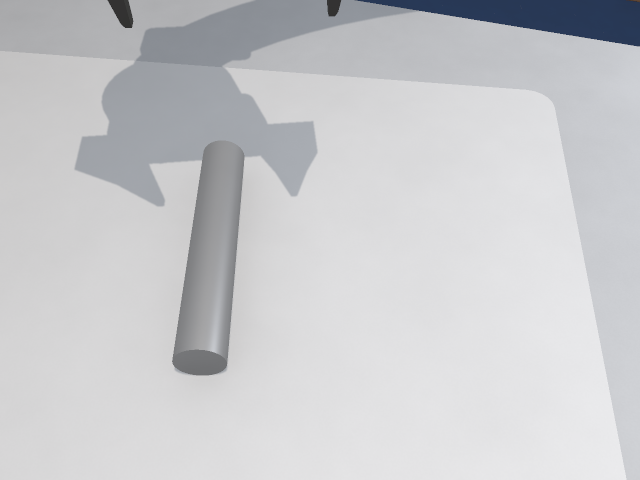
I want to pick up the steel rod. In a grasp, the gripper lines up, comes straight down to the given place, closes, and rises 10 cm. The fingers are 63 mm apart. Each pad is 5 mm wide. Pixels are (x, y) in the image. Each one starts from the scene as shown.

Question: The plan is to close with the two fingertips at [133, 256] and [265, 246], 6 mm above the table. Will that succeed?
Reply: Yes.

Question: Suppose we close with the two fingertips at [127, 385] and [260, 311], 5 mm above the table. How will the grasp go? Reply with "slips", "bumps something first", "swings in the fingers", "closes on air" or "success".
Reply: swings in the fingers

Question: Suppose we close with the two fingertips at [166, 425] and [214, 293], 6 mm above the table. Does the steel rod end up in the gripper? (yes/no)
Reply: no
